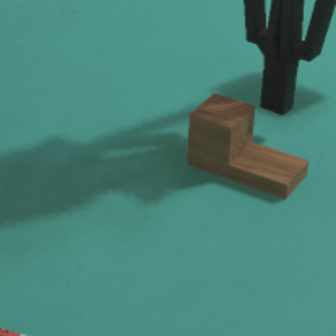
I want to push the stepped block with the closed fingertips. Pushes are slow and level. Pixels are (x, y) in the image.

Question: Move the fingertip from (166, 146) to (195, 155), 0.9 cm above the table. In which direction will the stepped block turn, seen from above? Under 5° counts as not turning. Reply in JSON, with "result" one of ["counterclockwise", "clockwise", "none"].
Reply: {"result": "counterclockwise"}
